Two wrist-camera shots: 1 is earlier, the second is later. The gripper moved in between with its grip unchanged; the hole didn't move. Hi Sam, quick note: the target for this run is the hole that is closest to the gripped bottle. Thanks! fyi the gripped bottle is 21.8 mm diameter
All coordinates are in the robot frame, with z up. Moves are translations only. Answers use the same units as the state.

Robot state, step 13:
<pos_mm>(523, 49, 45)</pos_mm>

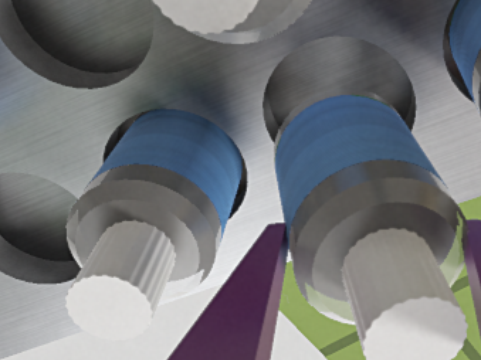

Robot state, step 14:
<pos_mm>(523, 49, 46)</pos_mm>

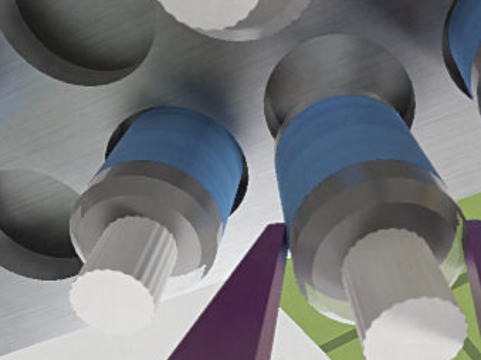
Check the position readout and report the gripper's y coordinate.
49
